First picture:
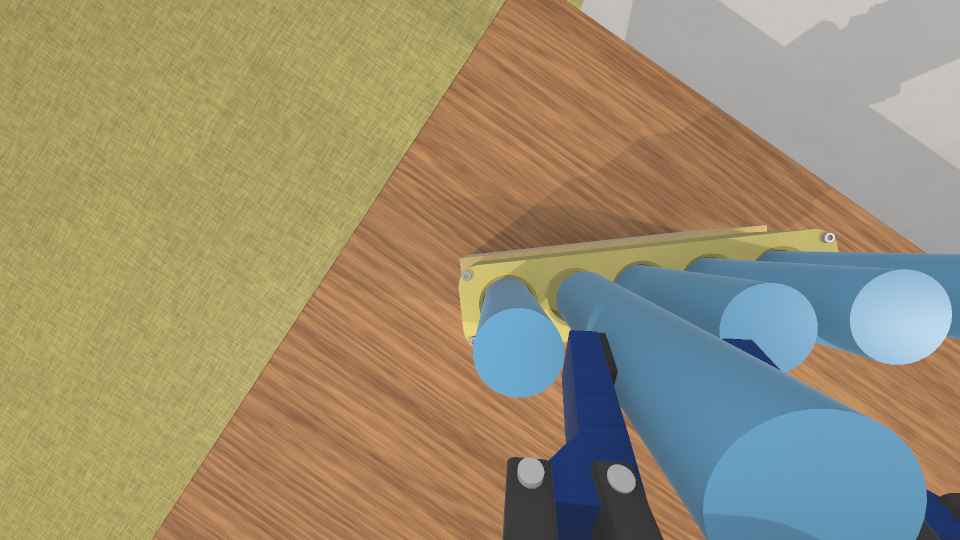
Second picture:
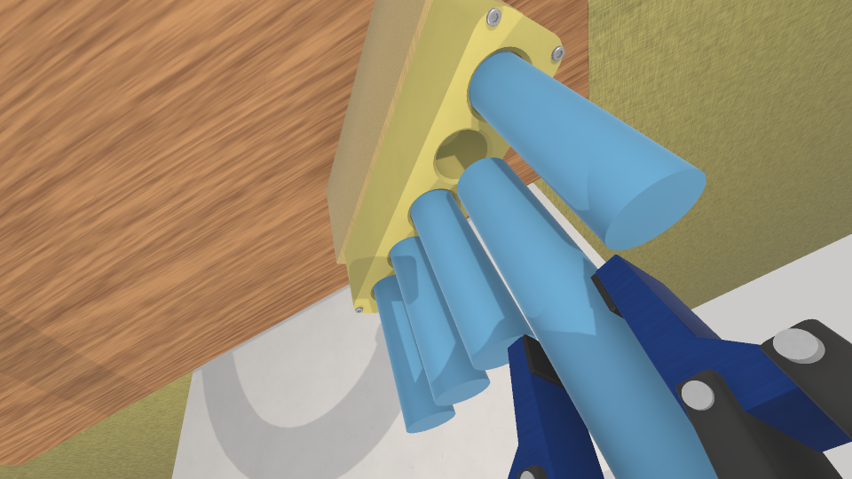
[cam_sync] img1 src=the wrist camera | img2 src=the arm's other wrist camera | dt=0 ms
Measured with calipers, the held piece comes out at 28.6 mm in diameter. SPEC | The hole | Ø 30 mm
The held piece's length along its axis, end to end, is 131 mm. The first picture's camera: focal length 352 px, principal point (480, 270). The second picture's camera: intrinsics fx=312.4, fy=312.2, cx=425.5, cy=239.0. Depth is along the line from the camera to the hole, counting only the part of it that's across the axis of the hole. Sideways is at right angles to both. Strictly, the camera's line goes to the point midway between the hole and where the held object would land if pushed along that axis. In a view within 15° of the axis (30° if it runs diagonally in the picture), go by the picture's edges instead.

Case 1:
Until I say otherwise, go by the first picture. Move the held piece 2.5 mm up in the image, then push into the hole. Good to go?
Not yet. That move goes the wrong way. Swing the held piece's back end 4° up in the image, pivoting on its tip. Move the held piece 2.5 mm down in the image. Then guide it straight in.
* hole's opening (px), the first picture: (574, 297)
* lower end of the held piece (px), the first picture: (584, 299)
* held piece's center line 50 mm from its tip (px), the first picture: (617, 328)
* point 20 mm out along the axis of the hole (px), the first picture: (583, 303)
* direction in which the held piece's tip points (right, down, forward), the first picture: [0.06, -0.13, 0.99]
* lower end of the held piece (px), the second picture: (484, 183)
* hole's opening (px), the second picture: (463, 157)
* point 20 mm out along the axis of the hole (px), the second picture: (478, 178)
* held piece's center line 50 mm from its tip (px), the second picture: (534, 255)
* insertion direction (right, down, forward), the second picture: [-0.30, -0.69, 0.66]
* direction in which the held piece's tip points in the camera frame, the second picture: [-0.25, -0.67, 0.70]
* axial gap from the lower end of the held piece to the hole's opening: 22.8 mm
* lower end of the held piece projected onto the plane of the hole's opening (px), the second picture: (466, 159)
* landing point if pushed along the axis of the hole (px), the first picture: (574, 293)
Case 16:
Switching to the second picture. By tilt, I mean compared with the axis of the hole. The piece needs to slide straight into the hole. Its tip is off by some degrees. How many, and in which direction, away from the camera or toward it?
4 degrees, away from the camera.
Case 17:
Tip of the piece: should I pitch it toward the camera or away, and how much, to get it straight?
Toward, 4°
